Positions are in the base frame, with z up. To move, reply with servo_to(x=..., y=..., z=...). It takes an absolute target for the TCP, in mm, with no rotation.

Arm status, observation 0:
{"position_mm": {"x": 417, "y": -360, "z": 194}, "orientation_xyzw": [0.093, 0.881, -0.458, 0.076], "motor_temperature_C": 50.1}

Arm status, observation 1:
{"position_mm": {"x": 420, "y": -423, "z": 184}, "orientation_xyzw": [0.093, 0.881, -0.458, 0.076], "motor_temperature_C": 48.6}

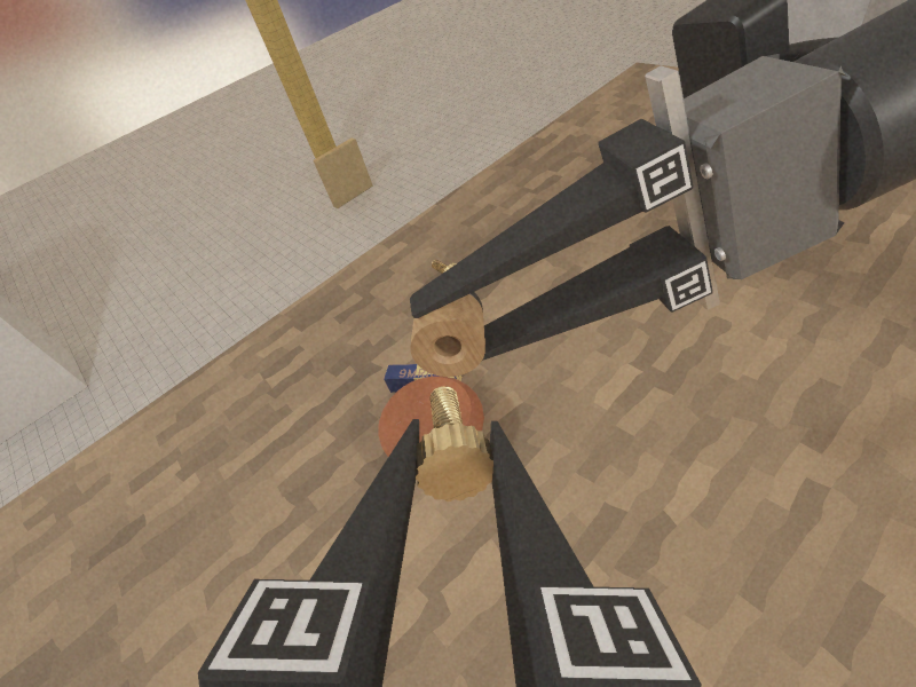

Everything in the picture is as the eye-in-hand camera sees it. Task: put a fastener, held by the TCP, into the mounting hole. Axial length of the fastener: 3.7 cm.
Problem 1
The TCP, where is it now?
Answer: {"x": 420, "y": -423, "z": 184}

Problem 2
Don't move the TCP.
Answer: servo_to(x=420, y=-423, z=184)
